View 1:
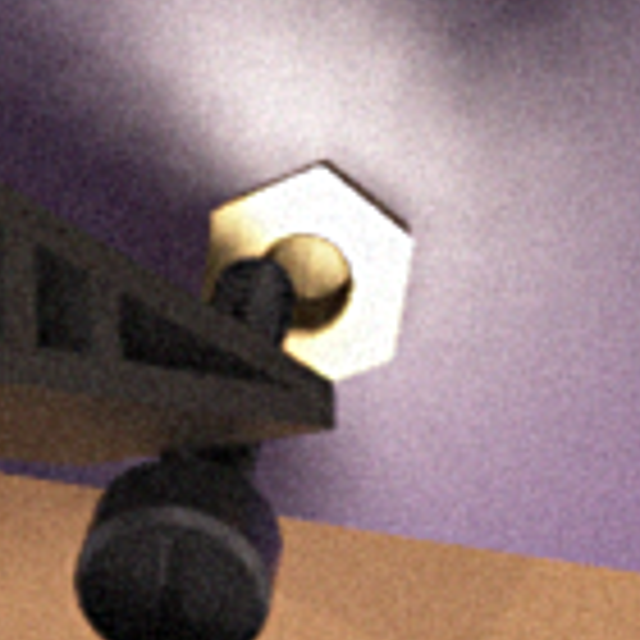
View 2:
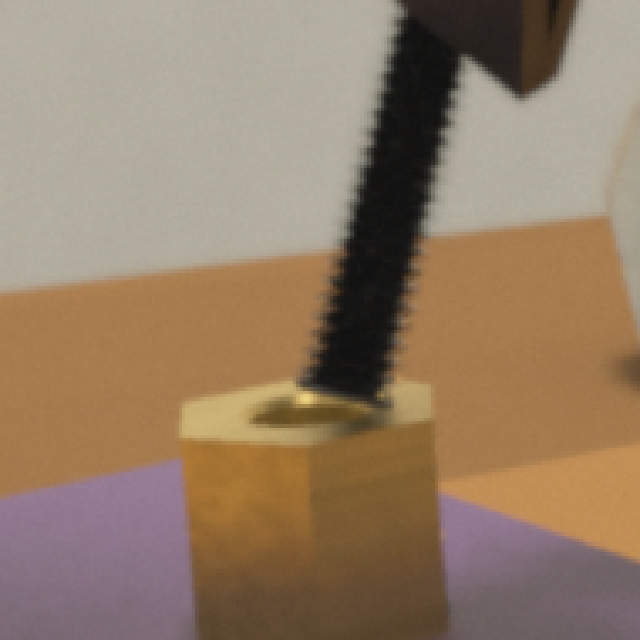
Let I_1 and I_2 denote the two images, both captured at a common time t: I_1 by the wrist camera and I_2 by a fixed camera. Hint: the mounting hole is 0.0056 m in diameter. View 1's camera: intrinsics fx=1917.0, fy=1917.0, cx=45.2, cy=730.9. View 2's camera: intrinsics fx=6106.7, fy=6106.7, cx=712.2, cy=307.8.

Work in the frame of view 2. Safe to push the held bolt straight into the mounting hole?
Not yet. Swing the held bolt's back end 18 degrees left and 9 degrees toward the camera, pivoting on its leading end. Shift the held bolt 1.8 mm left and 2.0 mm away from the camera. Then slide it straight in.
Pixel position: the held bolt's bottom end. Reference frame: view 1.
(255, 291)
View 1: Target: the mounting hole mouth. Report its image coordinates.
(301, 285)
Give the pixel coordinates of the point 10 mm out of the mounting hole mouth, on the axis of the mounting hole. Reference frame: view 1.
(294, 306)
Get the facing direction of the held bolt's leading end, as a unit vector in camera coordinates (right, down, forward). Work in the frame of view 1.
[0.21, -0.63, 0.74]
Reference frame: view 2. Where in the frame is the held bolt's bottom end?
(343, 397)
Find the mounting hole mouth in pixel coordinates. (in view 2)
(306, 410)
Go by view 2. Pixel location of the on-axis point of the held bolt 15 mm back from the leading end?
(420, 83)
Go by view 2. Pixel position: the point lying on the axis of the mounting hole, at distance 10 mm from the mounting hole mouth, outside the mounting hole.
(289, 201)
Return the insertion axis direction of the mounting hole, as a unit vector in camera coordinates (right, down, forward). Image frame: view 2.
[0.07, 0.97, 0.22]
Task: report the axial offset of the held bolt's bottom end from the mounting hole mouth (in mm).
0.9 mm
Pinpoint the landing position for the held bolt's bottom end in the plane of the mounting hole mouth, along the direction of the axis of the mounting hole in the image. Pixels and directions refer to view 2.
(344, 417)
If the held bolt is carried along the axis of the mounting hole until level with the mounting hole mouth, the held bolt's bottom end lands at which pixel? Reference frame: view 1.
(256, 289)
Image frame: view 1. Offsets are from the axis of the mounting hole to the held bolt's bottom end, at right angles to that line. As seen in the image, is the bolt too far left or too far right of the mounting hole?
Too far left
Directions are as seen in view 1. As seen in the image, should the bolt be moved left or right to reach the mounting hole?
Right
